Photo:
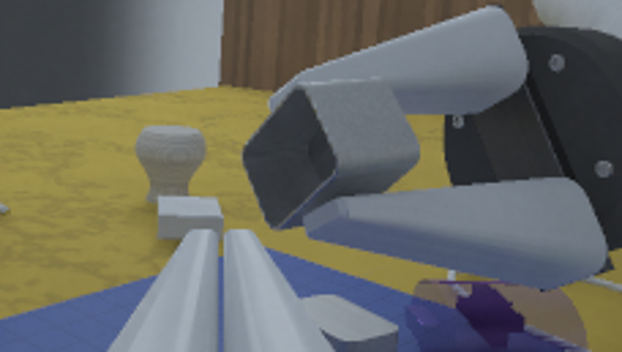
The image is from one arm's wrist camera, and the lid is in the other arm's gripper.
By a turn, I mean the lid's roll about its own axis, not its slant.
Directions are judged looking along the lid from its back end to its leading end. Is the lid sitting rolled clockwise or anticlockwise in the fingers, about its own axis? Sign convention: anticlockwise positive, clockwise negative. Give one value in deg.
-8
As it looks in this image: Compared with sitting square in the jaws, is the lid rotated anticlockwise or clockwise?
anticlockwise
